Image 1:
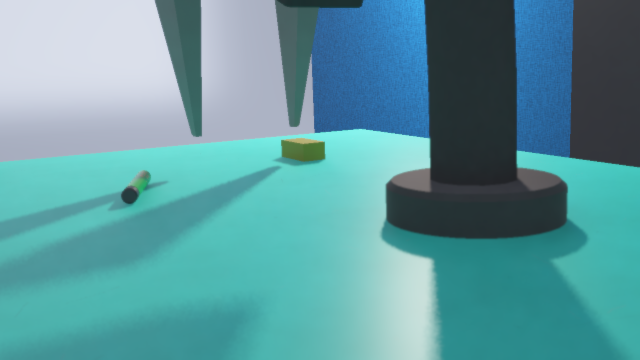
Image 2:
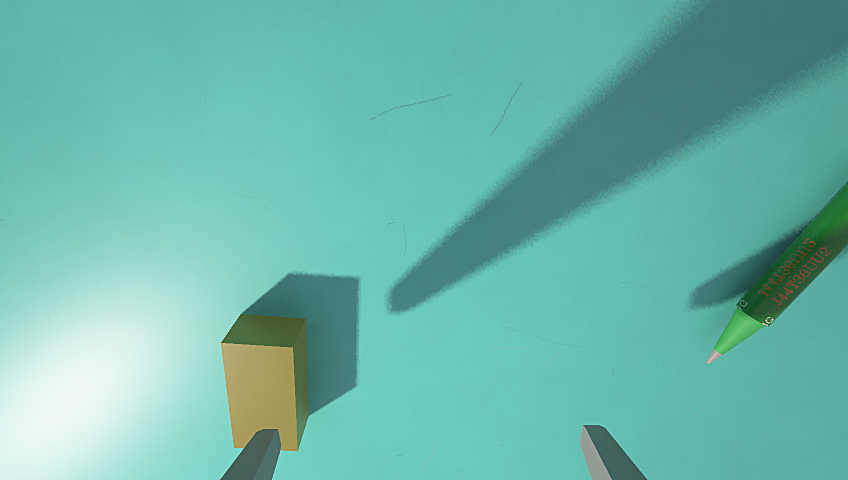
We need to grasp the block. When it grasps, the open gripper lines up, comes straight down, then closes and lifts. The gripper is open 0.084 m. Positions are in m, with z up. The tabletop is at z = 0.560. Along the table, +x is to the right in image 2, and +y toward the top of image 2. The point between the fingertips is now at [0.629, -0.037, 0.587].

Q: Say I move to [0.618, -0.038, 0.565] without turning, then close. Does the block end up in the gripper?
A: No.
